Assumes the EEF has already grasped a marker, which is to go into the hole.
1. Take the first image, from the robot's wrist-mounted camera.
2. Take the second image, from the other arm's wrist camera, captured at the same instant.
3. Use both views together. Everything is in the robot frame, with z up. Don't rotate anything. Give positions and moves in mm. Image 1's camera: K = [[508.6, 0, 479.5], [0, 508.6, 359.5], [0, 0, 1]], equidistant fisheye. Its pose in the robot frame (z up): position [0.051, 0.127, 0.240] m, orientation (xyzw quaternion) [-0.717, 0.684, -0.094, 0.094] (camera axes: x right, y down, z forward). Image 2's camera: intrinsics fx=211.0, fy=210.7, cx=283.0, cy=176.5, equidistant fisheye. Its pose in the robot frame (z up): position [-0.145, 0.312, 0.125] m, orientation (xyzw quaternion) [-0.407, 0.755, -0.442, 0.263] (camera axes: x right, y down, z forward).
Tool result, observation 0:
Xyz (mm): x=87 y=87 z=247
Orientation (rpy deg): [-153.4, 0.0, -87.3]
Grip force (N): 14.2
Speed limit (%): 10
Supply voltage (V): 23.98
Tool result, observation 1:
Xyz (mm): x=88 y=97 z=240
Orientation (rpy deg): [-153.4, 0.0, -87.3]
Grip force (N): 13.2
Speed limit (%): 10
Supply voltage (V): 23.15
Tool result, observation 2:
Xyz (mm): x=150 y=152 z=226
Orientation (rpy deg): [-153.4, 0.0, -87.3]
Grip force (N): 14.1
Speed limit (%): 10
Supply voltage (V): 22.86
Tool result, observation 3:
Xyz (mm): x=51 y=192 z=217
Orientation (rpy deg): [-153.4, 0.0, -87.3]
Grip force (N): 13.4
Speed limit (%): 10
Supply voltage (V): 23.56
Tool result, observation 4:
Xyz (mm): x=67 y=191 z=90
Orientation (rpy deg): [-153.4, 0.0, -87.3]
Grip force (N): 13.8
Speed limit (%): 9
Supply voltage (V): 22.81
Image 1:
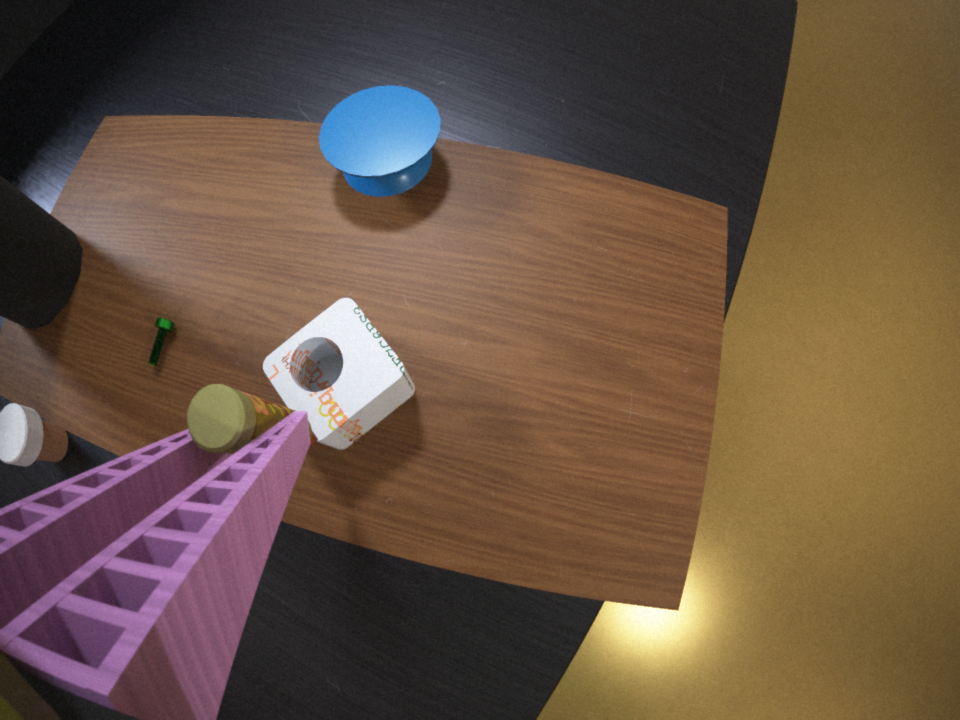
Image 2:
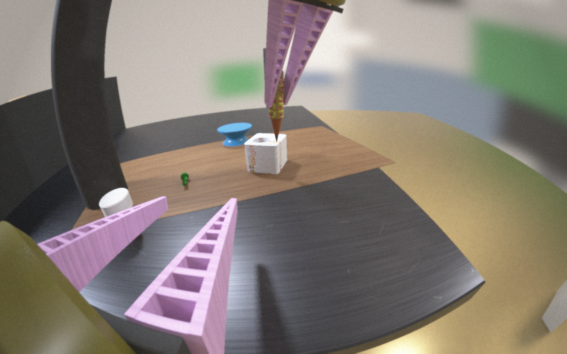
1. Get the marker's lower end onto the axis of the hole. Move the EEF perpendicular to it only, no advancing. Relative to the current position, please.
x=32 y=5 z=0
